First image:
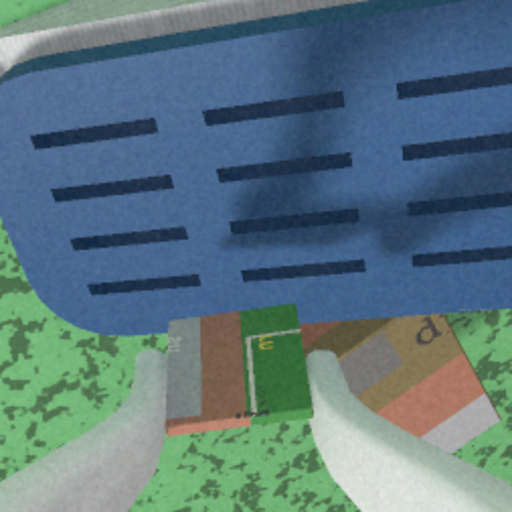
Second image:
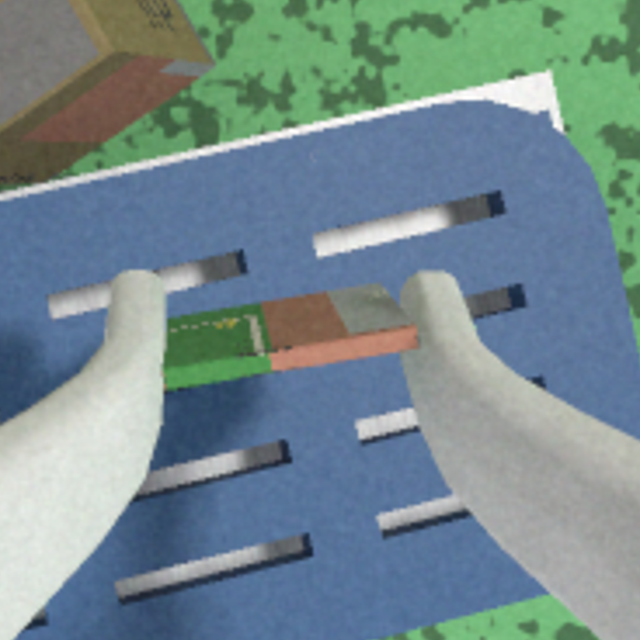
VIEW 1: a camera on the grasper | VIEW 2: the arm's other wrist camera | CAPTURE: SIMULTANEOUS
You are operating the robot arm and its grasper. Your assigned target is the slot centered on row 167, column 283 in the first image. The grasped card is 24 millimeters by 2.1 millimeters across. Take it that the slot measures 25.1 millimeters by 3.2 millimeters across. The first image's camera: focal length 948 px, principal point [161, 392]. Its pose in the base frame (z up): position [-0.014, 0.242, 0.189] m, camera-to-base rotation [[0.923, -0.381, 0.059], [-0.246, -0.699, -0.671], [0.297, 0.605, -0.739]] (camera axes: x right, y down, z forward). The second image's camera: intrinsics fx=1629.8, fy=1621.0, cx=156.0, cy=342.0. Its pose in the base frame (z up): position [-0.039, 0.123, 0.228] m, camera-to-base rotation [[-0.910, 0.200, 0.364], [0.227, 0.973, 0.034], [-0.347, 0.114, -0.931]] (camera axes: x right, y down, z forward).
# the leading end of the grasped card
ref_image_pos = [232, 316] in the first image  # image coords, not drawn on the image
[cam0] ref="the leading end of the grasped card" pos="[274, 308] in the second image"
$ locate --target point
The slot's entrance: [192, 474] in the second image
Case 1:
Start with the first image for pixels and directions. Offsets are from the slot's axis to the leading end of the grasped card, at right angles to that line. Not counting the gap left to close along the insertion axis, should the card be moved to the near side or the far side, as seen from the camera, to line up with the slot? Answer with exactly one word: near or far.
near

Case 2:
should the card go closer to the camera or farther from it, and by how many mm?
closer to the camera, 20.8 mm
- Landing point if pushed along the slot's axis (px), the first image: [244, 252]
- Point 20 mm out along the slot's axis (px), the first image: [273, 232]

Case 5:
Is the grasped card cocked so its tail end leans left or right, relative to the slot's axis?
Right

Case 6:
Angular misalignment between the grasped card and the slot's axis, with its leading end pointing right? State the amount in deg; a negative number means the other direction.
-8

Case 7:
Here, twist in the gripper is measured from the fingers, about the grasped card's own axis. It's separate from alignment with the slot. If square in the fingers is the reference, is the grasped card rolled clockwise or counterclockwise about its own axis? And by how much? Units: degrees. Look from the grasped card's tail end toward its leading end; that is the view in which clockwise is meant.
Counterclockwise, 10 degrees
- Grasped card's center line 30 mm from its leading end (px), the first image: [238, 415]
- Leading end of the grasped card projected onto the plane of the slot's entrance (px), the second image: [244, 311]

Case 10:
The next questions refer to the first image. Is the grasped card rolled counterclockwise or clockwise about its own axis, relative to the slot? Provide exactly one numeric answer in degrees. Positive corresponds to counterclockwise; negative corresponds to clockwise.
-3
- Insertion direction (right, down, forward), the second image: [-0.12, -0.01, 0.99]
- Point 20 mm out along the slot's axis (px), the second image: [219, 490]
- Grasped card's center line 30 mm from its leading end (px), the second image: [289, 355]
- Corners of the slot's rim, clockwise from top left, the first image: [216, 168], [350, 152], [352, 167], [219, 183]

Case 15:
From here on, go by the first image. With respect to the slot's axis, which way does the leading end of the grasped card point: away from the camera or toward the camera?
Away

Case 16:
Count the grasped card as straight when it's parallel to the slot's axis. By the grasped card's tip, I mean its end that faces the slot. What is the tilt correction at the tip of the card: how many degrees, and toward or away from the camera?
10° toward the camera

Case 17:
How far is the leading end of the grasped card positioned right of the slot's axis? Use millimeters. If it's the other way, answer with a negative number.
-4.6

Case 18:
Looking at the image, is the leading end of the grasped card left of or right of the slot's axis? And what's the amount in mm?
Left, 4.6 mm
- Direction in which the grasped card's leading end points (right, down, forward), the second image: [0.03, -0.17, 0.99]

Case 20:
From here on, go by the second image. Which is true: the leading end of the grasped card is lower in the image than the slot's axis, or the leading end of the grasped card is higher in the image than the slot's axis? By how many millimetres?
Higher, 20.3 mm

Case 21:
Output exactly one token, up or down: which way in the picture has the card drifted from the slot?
up
